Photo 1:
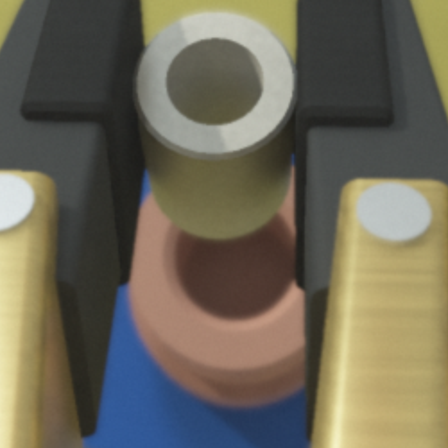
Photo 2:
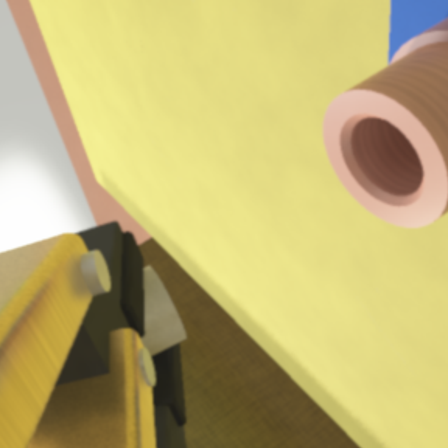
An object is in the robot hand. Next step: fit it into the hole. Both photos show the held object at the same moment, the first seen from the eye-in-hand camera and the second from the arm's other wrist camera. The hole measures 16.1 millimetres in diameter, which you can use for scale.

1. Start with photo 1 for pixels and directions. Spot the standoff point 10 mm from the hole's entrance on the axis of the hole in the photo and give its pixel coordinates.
(233, 237)
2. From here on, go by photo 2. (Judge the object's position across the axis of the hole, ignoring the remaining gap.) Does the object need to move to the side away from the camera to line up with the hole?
Yes
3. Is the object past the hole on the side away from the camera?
No
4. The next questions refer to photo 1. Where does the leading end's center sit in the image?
(219, 169)
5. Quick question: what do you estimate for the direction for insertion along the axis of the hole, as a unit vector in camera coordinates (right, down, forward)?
[0.05, 0.46, 0.89]
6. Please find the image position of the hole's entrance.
(235, 254)
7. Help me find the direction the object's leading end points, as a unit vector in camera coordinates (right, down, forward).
[0.03, 0.58, 0.81]
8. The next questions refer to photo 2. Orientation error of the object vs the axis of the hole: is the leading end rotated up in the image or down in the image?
down
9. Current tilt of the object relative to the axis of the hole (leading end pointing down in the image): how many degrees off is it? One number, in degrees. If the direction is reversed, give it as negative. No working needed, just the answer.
+5.9
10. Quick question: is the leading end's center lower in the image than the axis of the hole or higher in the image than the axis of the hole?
lower
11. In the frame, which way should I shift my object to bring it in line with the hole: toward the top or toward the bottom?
top
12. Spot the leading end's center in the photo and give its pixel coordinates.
(167, 302)
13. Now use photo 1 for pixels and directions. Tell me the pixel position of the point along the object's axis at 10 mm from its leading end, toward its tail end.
(217, 120)
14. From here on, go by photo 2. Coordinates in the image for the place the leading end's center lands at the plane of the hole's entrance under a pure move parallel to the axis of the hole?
(386, 163)
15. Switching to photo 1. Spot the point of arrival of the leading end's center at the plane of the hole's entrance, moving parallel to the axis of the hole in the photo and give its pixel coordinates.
(235, 267)
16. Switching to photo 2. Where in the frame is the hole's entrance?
(379, 161)
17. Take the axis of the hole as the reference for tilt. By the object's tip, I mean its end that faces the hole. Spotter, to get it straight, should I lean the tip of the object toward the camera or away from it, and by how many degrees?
Away from the camera, 5.8°
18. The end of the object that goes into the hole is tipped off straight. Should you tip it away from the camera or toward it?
away
